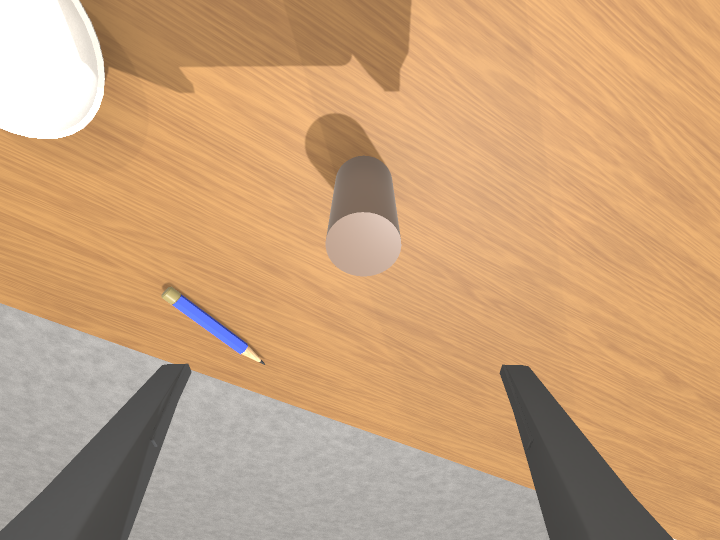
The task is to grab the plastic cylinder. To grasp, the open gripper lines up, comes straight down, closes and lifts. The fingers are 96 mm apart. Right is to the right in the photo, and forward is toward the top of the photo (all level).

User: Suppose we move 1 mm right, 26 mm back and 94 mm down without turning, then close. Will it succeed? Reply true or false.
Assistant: false

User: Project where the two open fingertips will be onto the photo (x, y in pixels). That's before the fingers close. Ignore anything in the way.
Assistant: (267, 262) and (442, 262)

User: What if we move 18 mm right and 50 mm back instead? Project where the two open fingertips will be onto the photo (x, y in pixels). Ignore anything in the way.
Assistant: (270, 453) and (519, 455)

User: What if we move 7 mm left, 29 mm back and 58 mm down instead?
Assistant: (236, 312) and (437, 312)

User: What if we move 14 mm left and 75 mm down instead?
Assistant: (219, 241) and (423, 240)

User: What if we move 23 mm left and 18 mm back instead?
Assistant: (135, 402) and (418, 403)

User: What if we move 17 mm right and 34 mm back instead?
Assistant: (261, 429) and (528, 431)

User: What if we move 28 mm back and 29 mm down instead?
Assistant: (233, 356) and (466, 357)

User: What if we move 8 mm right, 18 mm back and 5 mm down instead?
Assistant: (233, 390) and (509, 391)

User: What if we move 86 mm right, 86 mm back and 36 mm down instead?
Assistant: (425, 423) and (612, 424)
